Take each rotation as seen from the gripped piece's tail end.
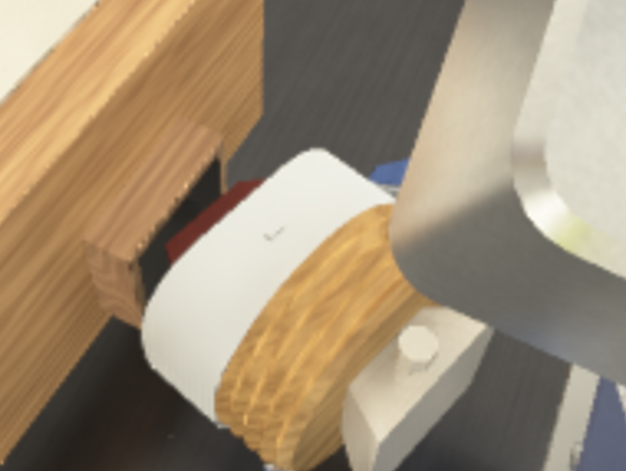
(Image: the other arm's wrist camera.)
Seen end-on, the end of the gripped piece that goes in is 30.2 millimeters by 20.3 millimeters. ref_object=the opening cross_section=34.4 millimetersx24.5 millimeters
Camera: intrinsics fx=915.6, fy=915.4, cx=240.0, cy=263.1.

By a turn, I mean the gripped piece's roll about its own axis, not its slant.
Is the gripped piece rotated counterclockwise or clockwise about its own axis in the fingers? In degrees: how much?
Clockwise, 12°
